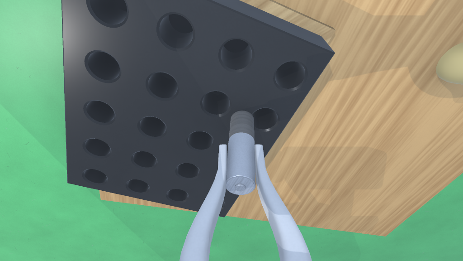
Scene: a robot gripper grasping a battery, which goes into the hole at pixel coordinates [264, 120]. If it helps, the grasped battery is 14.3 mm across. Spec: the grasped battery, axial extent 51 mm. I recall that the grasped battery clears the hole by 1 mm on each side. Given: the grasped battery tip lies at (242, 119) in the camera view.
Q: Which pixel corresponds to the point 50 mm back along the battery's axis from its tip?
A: (240, 186)

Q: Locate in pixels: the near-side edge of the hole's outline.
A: (263, 109)

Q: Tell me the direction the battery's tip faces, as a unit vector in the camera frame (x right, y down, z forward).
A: [0.05, -0.64, 0.76]

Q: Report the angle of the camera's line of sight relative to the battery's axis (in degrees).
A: 38 degrees

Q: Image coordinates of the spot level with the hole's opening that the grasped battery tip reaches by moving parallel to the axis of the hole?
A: (242, 119)

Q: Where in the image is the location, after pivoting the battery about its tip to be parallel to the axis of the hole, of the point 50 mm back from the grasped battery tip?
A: (245, 185)

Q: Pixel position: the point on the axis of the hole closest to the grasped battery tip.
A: (264, 120)

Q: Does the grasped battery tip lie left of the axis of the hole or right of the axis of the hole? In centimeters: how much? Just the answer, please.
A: Left, 1.35 cm

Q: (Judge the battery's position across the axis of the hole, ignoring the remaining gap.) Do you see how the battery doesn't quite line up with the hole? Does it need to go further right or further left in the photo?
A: It needs to go further right.

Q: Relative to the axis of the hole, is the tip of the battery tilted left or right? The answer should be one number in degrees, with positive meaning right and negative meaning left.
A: 3

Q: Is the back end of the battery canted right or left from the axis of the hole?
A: Left

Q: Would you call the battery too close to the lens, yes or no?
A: Yes

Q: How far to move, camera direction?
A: 2.7 mm away from the camera.

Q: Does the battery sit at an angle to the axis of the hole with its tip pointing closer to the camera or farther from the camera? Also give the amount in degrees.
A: Closer, 1 degree
